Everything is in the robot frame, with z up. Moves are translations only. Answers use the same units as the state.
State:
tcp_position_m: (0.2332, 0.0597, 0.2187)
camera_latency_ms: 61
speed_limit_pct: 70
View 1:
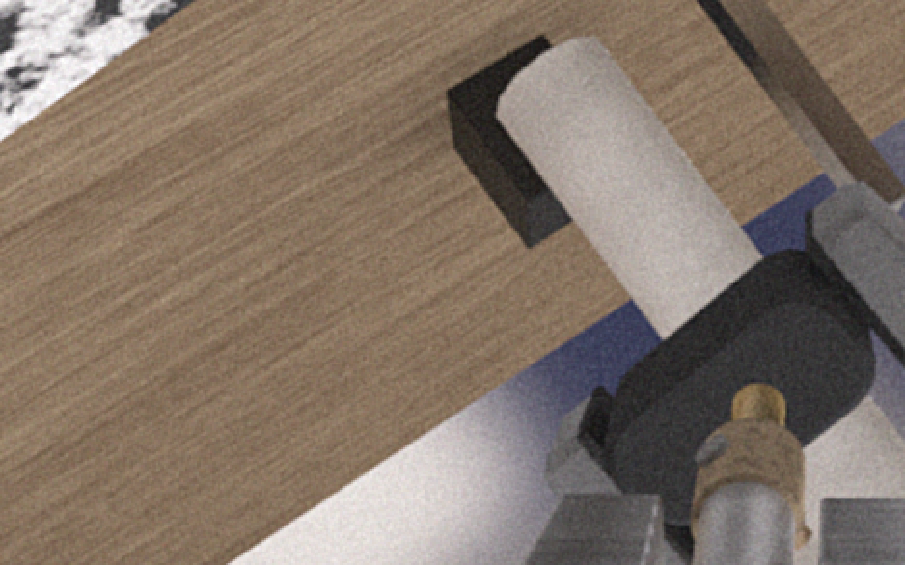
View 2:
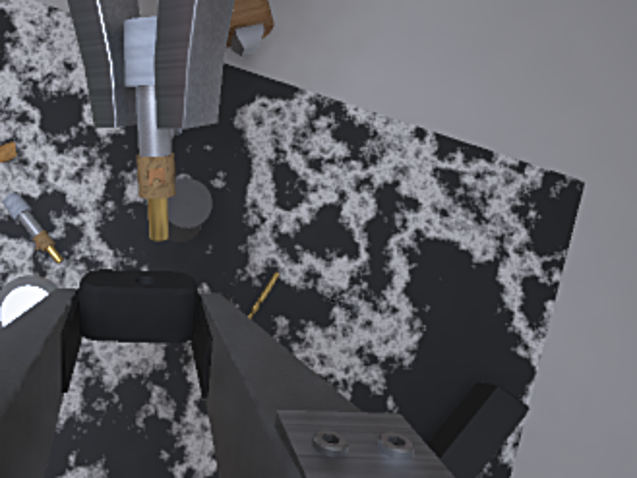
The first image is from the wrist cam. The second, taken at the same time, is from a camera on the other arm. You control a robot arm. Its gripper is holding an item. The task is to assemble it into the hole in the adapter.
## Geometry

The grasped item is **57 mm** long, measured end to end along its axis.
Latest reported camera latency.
61 ms
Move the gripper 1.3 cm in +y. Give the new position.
(0.2332, 0.0727, 0.2187)
